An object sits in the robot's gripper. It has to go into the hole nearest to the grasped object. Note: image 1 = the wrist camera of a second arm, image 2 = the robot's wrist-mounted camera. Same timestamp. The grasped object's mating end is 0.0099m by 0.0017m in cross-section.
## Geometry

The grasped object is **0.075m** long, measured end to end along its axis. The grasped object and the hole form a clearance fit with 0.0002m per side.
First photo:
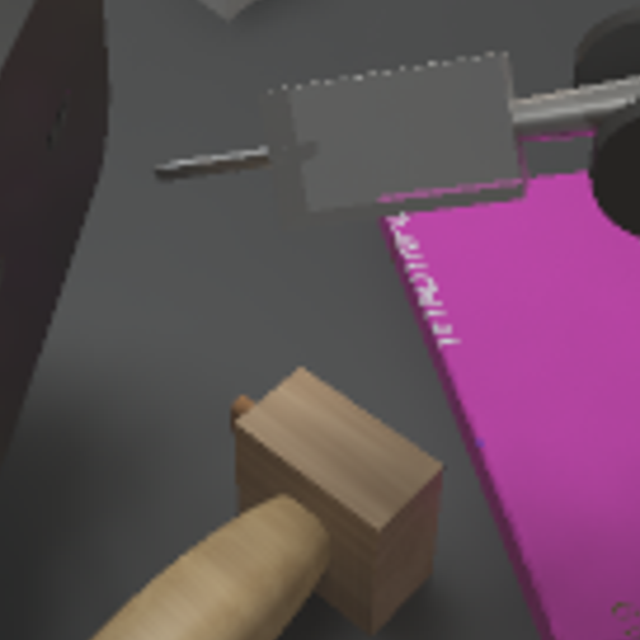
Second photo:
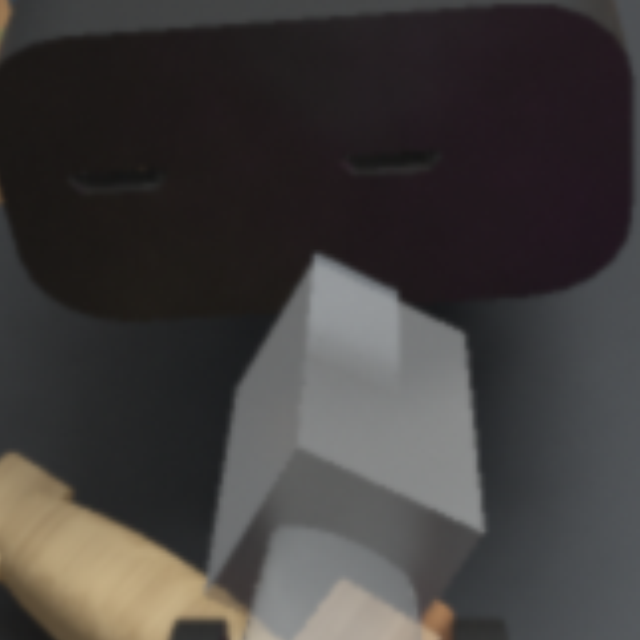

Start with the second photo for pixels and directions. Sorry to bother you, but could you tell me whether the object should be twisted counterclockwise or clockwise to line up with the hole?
Counterclockwise

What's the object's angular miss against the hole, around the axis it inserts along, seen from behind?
33 degrees clockwise

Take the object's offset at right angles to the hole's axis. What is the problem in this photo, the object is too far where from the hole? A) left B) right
A

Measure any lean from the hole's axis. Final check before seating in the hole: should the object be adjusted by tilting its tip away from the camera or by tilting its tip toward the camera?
It should be adjusted by tilting its tip 15° toward the camera.

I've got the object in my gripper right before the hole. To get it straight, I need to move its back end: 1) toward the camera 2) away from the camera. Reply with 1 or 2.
2

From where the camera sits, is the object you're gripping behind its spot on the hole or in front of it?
Behind
